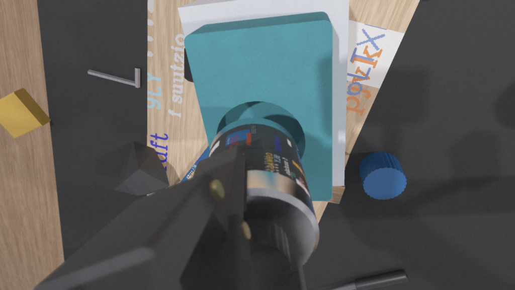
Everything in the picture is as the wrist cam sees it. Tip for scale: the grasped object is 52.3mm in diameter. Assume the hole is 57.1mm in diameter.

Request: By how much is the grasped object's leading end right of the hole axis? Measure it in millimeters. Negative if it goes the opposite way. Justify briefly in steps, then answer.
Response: Leading end at [253, 156], hole at [260, 142]
Gap along the axis ≈ 15.1 mm
Pushed straight in, it lands at [257, 143]
Its miss has a component of 2.4 px left
Scale that way ≈ 1.57 px/mm
Offset = 2.4 / 1.57 = 1.5 mm
=> -1.5
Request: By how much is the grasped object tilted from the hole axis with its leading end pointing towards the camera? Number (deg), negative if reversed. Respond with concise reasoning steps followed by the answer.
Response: If it were straight, the grasped object would be seen about 35° from end-on
It's seen about 31° from end-on
Its back end leans 35 - 31 = 4° towards the camera, so its leading end points away from the camera
=> -4
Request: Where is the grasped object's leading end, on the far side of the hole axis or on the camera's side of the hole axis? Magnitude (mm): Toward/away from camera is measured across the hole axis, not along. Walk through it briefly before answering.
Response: Leading end at [253, 156], hole at [260, 142]
Gap along the axis ≈ 15.1 mm
Pushed straight in, it lands at [257, 143]
Its miss has a component of 1.2 px away from the camera
Scale that way ≈ 1.33 px/mm
Offset = 1.2 / 1.33 = 0.9 mm
=> Far side, 0.9 mm
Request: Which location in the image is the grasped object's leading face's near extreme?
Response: [262, 120]
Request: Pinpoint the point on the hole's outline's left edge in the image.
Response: [216, 131]
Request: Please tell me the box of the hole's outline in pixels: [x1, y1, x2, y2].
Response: [216, 101, 305, 178]
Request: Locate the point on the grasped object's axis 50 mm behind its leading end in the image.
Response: [254, 214]
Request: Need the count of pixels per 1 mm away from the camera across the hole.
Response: 1.3
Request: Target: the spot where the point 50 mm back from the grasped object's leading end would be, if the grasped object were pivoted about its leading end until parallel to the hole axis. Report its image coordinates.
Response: [237, 217]
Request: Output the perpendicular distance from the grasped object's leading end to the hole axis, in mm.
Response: 1.8 mm
